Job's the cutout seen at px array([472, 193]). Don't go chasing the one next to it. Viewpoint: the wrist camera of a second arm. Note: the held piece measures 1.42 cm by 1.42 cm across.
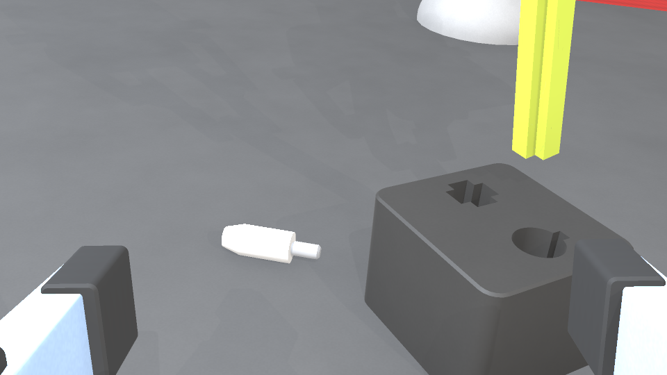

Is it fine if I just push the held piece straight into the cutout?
No. Tilt the held piece's back end 7° to the right and 9° further from the camera, pivoting on its tip. Shift the held piece 17.1 mm to the left and 5.9 mm nearer to the camera. Then slide it straight in.
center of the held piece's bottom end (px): (535, 149)
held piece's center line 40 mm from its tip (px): (545, 34)
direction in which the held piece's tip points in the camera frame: [0.09, 0.80, 0.59]
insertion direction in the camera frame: [-0.07, 0.87, 0.49]
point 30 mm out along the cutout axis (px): (487, 110)
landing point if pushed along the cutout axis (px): (524, 195)
